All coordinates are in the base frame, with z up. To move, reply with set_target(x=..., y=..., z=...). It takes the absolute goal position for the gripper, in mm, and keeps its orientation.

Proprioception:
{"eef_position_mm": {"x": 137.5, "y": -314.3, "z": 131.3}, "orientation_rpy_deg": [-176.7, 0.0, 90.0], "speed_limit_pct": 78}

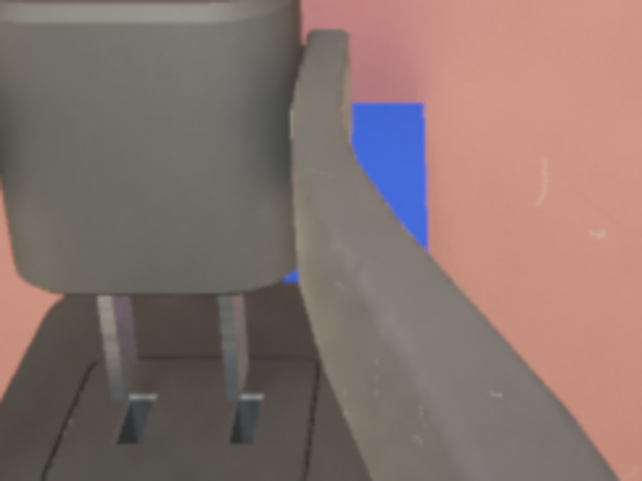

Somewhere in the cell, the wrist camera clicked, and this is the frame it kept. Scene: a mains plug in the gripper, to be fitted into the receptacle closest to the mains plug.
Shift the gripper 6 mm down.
set_target(x=137.5, y=-314.3, z=125.3)
